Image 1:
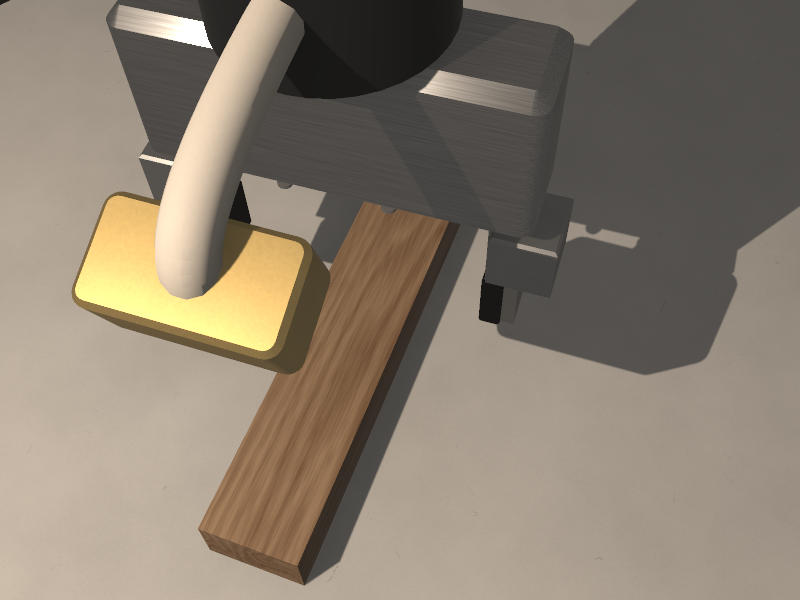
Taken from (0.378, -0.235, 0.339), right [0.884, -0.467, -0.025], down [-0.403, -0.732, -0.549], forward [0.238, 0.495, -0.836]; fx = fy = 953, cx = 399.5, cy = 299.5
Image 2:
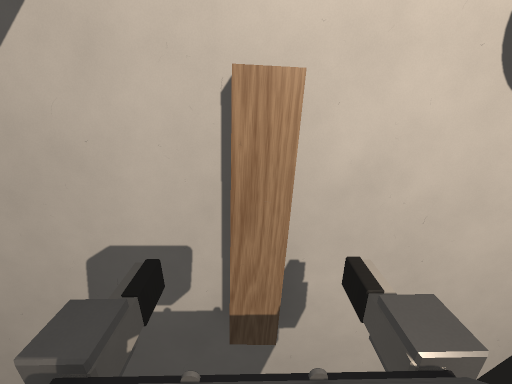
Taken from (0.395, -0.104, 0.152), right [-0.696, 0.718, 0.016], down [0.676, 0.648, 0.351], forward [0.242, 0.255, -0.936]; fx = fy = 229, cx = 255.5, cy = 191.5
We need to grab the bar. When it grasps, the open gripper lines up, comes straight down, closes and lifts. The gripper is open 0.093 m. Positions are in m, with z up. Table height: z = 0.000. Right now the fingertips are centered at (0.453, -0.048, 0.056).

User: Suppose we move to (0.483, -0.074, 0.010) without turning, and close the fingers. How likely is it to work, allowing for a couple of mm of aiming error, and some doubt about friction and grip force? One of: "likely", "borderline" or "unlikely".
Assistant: unlikely

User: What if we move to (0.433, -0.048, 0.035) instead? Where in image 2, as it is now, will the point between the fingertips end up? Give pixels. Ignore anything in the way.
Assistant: (276, 227)

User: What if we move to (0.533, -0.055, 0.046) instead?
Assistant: (158, 330)
